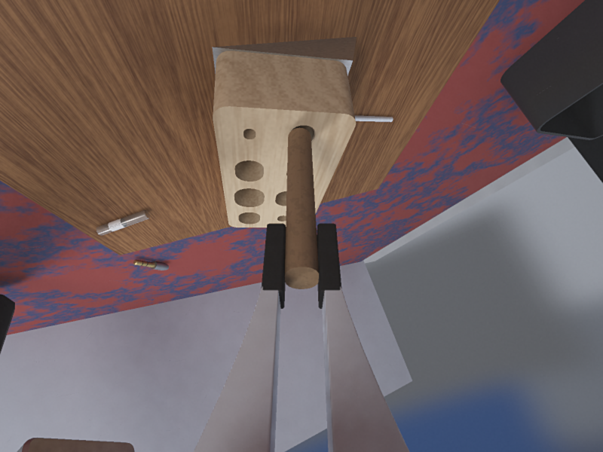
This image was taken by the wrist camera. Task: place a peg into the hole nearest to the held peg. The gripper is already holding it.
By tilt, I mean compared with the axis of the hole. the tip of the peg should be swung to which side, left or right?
left

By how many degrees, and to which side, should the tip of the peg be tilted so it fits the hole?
2.1° to the left

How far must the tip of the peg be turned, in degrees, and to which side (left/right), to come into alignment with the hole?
2.1 degrees, left

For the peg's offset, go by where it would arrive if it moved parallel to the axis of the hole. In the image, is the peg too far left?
Yes

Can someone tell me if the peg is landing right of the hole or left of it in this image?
It's landing left of it.

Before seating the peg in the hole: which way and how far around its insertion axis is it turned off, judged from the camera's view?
counterclockwise 8.3°

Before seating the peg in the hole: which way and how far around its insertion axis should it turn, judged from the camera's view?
clockwise 8.3°

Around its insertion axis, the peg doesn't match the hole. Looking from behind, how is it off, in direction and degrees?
Counter-clockwise by 8.3°

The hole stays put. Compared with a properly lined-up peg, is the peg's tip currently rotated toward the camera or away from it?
The tip is rotated 15.8° away from the camera.

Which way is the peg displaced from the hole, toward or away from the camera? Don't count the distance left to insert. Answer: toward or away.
toward

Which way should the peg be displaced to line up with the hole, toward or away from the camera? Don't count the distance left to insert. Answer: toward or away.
away
